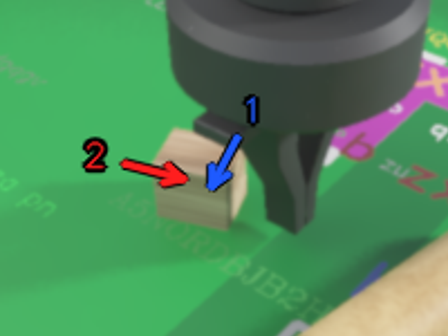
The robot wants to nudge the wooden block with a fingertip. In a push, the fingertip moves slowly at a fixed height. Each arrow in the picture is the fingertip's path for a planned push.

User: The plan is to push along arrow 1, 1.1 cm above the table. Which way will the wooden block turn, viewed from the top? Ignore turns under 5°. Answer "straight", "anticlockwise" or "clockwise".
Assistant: clockwise
